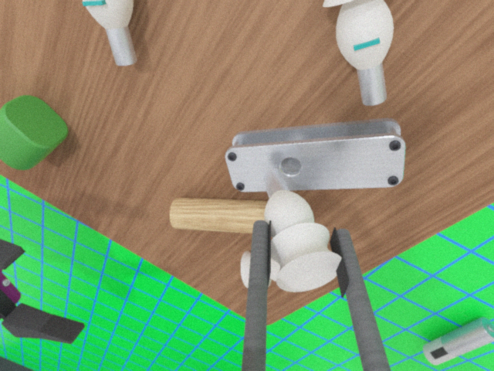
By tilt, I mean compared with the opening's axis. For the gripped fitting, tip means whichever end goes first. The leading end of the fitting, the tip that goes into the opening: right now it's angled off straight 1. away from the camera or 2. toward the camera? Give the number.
2

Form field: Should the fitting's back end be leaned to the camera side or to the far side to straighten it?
The back end should be leaned 2° to the camera side.

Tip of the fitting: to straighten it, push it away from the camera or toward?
Away

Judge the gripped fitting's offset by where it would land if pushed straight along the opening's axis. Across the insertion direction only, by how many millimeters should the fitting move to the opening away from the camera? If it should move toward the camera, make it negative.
-3.0 mm

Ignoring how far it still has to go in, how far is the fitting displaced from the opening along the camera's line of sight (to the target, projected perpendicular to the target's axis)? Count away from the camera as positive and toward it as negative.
+3.0 mm

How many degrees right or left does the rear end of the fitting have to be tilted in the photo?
25° left.

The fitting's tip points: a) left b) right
a

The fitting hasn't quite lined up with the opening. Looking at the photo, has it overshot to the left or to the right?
It has overshot to the left.

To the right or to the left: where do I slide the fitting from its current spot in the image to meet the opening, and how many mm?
To the right, 9.8 mm
